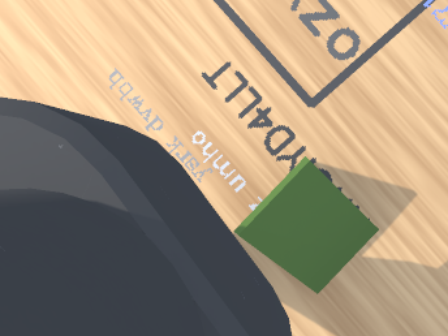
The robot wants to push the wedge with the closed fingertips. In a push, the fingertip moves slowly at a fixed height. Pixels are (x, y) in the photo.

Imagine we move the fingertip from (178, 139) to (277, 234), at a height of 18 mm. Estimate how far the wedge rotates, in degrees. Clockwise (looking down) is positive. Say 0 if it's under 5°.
-26
